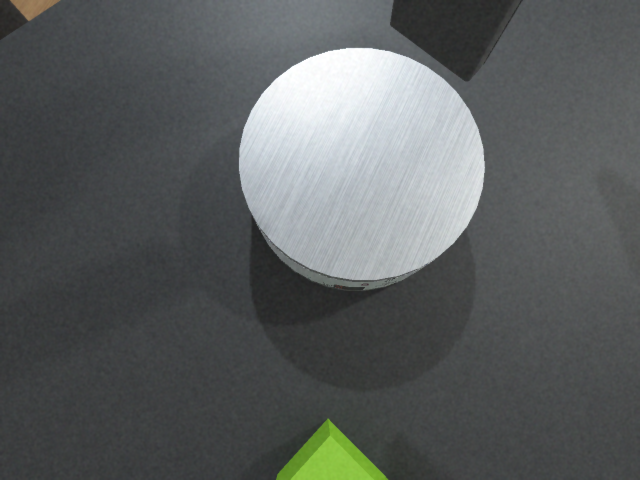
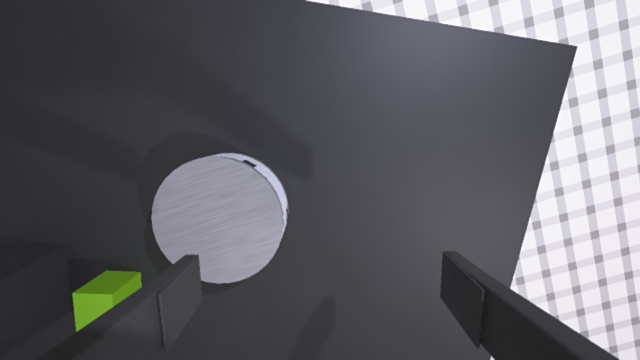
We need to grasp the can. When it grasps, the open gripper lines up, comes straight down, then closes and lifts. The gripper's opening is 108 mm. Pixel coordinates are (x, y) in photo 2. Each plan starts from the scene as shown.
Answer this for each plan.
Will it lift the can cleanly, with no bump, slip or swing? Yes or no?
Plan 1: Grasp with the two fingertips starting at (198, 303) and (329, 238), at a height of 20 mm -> No
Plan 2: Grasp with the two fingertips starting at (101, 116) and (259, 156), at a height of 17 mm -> No
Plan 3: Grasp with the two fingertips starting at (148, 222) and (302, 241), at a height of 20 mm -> Yes
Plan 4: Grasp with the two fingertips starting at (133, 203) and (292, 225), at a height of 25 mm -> Yes
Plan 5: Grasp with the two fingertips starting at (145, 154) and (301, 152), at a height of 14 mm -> No
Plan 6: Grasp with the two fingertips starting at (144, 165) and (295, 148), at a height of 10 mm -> No
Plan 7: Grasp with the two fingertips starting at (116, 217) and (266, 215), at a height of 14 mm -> No
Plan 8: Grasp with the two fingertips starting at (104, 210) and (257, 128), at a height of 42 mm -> No
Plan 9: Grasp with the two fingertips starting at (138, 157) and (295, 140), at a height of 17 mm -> No
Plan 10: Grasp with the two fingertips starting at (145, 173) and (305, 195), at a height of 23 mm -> Yes
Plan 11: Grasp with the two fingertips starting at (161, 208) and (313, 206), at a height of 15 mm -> Yes
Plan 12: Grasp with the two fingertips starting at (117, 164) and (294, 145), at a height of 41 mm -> No
